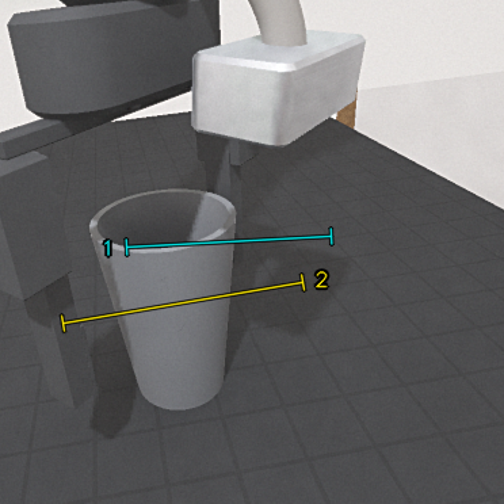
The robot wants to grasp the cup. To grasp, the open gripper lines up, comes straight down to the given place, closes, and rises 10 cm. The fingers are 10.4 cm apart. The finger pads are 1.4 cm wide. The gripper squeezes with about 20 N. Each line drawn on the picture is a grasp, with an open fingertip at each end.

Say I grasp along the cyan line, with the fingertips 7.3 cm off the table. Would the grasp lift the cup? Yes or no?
No
